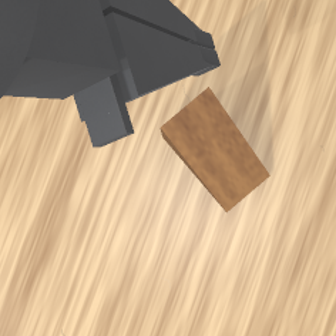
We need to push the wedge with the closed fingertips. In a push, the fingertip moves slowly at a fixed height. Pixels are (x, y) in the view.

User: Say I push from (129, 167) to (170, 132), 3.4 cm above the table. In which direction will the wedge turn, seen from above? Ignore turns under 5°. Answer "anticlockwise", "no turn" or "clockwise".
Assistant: clockwise
